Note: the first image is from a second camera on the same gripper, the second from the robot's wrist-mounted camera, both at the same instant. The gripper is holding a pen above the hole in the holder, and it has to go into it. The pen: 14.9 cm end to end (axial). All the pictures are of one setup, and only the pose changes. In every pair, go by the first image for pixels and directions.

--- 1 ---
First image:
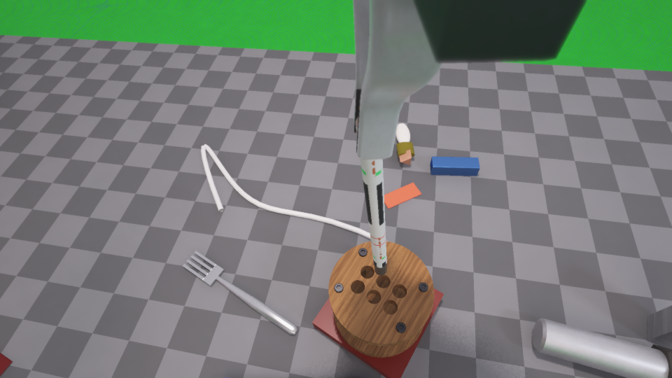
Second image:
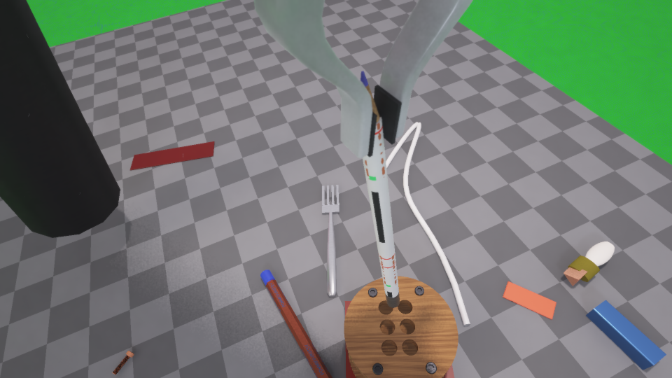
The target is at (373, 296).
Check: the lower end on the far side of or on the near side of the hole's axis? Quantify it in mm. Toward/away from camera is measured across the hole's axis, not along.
1 mm to the far side
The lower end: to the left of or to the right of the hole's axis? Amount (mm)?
3 mm right
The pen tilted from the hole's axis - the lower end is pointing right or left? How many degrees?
3° right
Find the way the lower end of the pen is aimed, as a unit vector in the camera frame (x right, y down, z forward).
[0.13, 0.51, 0.85]
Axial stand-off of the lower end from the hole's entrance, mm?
50 mm

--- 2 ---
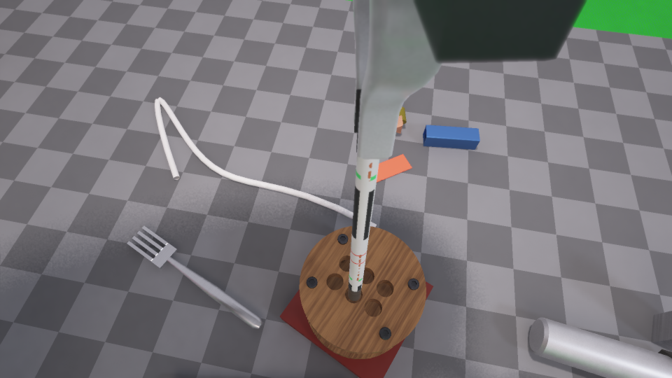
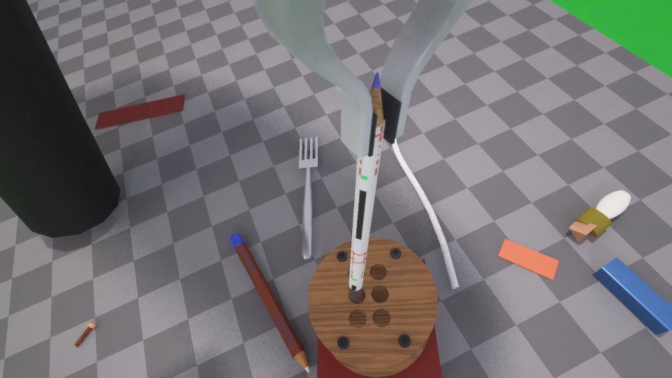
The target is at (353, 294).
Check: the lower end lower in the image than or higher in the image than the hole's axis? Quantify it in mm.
1 mm lower
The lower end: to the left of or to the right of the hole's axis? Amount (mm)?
0 mm
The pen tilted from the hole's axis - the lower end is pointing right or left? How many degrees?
0°
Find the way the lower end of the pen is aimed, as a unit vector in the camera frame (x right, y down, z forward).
[0.00, 0.62, 0.79]
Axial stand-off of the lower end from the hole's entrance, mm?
4 mm

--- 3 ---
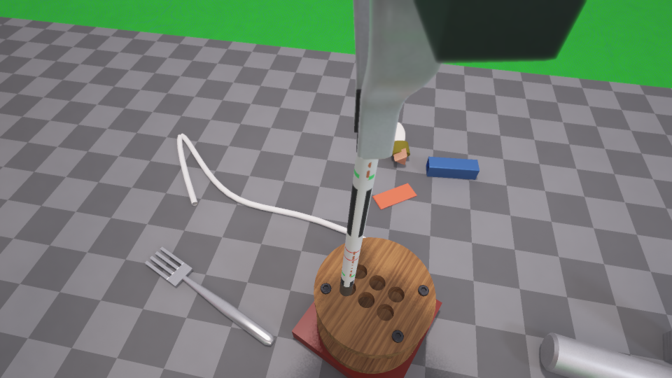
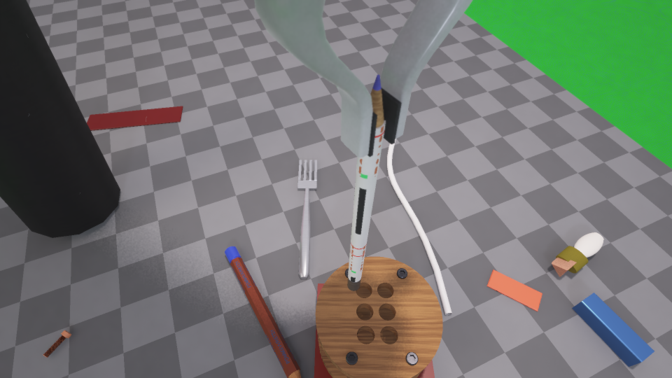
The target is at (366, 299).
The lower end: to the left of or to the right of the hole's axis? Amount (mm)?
13 mm left
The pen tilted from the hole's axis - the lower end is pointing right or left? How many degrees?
2° left
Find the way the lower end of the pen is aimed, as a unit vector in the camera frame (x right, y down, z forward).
[-0.04, 0.60, 0.80]
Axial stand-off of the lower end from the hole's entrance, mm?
14 mm

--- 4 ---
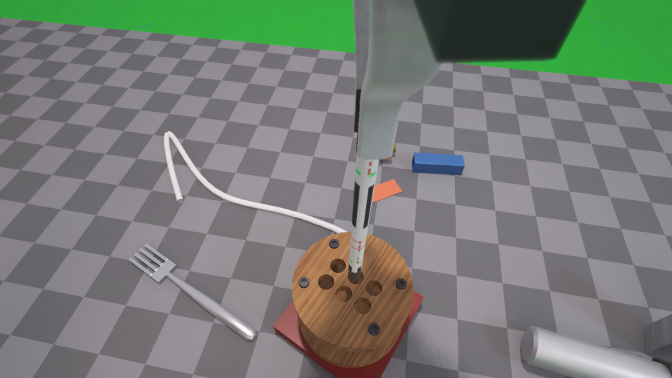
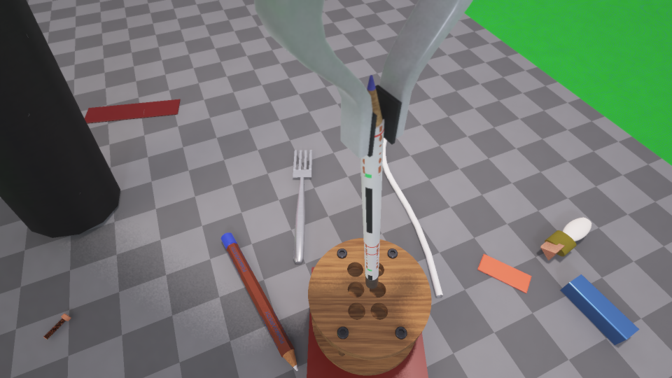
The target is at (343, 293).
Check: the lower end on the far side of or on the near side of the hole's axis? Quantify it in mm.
7 mm to the far side
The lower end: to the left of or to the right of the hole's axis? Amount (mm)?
6 mm right
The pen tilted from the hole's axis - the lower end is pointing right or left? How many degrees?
0°
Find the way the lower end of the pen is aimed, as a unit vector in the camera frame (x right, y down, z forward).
[0.00, 0.54, 0.84]
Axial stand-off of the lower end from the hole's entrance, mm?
12 mm
